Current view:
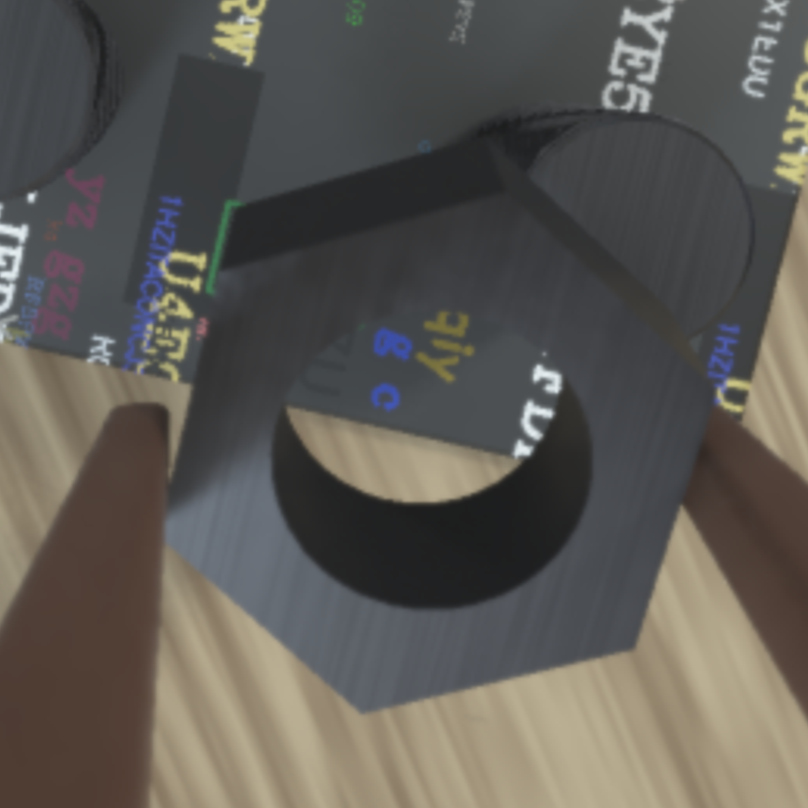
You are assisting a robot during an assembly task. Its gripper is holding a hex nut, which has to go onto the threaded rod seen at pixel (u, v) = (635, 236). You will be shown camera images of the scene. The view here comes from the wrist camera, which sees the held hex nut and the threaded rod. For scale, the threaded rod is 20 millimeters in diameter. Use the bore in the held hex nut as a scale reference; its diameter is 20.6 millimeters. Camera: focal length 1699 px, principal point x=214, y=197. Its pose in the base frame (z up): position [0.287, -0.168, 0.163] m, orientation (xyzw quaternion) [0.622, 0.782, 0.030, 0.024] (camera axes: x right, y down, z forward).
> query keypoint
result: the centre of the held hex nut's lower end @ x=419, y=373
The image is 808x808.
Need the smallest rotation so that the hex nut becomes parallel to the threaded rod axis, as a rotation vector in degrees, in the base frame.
[-2, -10, 0]
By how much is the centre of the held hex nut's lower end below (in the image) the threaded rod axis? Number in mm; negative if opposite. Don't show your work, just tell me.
+9.2
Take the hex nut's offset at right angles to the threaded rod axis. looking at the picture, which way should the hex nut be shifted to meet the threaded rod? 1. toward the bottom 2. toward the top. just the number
2
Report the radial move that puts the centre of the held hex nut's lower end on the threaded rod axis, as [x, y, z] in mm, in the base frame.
[-13.1, 15.6, 0.0]
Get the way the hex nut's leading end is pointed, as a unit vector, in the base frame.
[-0.18, 0.04, -0.98]
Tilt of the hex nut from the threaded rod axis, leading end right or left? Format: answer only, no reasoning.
Right
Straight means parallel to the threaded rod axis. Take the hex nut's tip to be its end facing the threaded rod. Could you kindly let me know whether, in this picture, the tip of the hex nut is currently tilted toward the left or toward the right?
The tip is tilted toward the right.
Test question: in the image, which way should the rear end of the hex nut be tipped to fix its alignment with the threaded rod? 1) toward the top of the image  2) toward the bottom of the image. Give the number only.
1
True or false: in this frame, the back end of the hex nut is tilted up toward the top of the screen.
False
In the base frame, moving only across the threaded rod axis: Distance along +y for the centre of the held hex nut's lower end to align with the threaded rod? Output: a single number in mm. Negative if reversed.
+15.6
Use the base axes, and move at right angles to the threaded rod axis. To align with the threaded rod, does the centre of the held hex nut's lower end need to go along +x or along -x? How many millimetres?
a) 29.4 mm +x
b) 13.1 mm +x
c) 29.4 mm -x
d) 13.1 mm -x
d
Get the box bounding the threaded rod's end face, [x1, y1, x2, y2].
[521, 122, 749, 348]
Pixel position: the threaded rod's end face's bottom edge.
x=633, y=349
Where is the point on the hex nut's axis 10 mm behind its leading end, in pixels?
x=425, y=423
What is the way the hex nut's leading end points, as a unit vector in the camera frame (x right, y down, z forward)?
[0.08, -0.24, 0.97]
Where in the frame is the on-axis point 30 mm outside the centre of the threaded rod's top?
x=756, y=284
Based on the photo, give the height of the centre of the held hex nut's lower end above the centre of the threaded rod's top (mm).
9.7
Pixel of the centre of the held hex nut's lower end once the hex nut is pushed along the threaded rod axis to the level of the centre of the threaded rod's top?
x=404, y=351
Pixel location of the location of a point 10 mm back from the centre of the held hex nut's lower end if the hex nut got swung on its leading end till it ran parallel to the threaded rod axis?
x=437, y=400
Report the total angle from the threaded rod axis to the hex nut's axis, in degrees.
11
